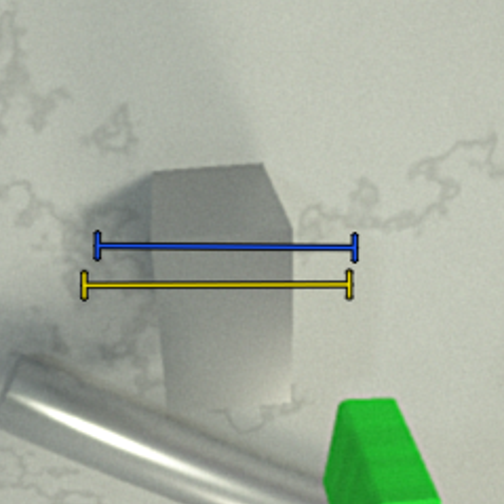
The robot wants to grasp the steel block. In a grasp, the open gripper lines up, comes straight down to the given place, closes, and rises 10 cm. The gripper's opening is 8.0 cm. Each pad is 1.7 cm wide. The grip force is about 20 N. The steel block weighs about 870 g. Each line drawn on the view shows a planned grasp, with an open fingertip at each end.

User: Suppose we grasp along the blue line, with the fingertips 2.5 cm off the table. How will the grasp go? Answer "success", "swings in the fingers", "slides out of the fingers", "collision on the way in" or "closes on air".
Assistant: success
